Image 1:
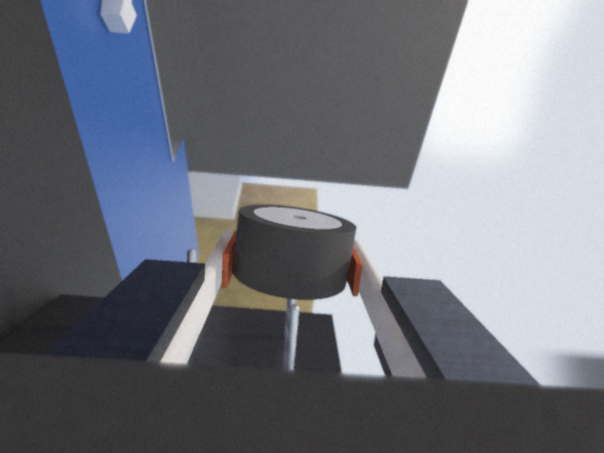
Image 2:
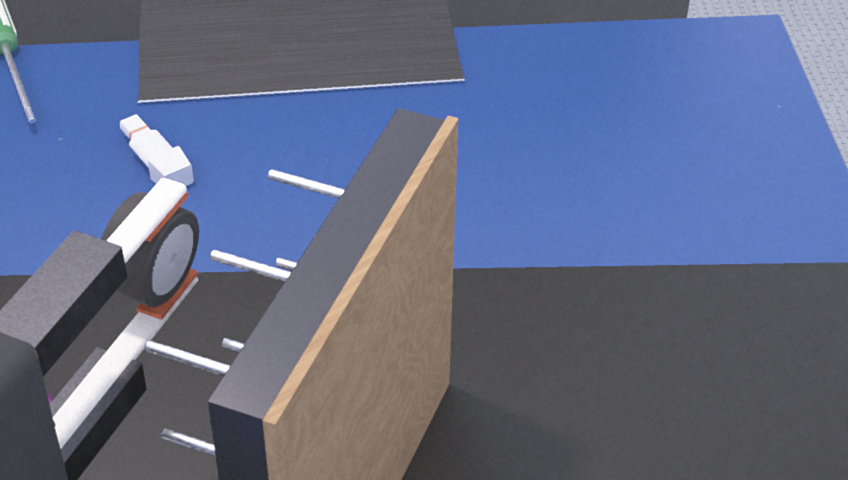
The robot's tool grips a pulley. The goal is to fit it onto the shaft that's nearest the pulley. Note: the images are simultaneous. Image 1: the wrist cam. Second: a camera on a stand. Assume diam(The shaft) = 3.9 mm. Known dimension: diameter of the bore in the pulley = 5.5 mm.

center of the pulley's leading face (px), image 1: (288, 277)
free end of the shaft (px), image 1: (293, 305)
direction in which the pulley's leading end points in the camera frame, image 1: [-0.15, 0.97, 0.21]
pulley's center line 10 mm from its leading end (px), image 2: (149, 249)
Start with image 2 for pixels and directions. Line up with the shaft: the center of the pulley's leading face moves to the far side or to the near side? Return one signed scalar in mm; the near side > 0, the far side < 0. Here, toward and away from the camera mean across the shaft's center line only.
-1.7
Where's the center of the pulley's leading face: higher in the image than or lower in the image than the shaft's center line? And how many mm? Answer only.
lower, 5.8 mm
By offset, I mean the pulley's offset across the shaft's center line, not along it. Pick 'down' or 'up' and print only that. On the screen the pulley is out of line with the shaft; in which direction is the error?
down
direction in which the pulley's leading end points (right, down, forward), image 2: [0.90, 0.35, -0.25]
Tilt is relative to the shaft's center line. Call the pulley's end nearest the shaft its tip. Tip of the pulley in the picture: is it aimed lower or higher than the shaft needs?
lower
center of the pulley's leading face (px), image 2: (173, 259)
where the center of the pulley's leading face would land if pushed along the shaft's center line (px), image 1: (286, 312)
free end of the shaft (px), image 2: (211, 254)
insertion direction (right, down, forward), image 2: [0.93, 0.26, -0.26]
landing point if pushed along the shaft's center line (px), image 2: (204, 269)
